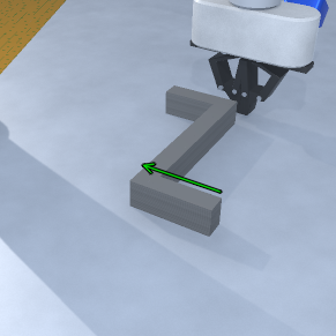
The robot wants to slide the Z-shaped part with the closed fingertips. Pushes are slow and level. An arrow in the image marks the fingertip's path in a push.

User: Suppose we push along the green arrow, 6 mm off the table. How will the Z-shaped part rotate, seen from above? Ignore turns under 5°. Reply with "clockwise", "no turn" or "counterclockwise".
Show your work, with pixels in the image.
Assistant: The push goes from (220, 191) to (143, 165).
In the image, it goes mostly left.
The center of mass is at (188, 148). Projected to the push's height, it's at (188, 154).
The push's line passes below the center of mass.
Pushing left, below the center of mass, turns it clockwise.
Answer: clockwise
